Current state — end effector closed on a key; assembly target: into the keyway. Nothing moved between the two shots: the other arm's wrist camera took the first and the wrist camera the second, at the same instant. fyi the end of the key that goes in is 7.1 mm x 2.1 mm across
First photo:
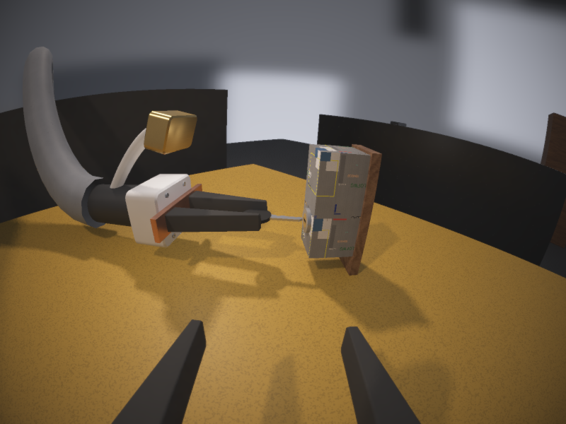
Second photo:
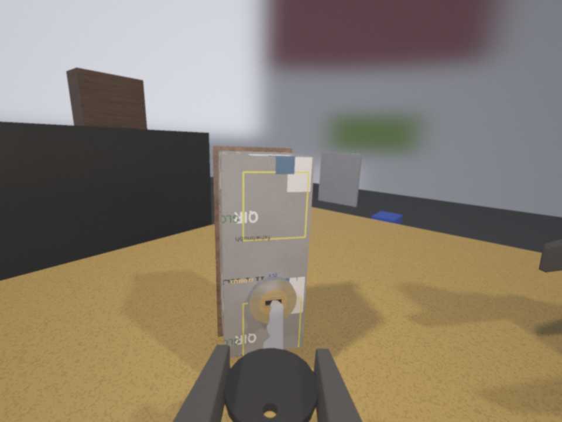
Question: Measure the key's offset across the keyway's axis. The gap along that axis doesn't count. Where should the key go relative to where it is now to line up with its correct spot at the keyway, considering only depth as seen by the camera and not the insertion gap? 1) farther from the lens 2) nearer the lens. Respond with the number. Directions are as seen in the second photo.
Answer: 1
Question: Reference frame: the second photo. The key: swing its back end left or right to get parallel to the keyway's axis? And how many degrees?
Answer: 14° right
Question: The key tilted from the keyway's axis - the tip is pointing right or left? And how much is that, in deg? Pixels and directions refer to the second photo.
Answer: 14° right
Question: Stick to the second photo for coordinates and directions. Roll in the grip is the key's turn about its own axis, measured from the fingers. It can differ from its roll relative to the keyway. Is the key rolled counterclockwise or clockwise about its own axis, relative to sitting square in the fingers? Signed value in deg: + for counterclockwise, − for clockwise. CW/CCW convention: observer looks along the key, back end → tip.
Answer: 0
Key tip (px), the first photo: (302, 219)
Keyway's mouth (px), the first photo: (304, 220)
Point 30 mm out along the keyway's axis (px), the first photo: (270, 220)
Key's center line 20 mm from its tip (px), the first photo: (279, 217)
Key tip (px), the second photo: (274, 302)
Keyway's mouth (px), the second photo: (273, 302)
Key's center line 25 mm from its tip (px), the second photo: (272, 345)
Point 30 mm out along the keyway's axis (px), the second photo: (292, 350)
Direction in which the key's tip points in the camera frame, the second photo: [0.00, -0.29, 0.96]
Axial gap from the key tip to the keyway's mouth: 2 mm
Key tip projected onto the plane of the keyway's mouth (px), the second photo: (273, 299)
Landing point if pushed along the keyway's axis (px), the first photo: (304, 219)
